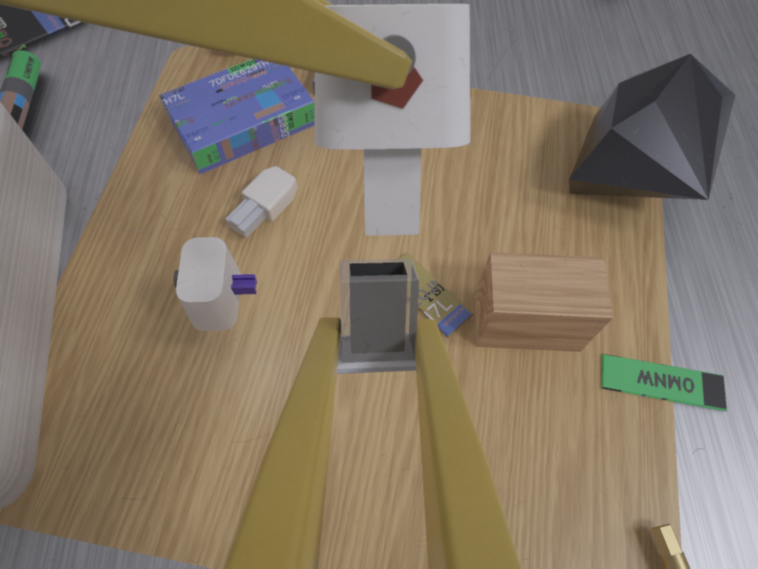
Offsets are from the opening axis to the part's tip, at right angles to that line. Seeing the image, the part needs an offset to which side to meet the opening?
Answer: The left
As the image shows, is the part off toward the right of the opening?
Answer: Yes
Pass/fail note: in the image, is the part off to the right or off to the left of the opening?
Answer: Off to the right
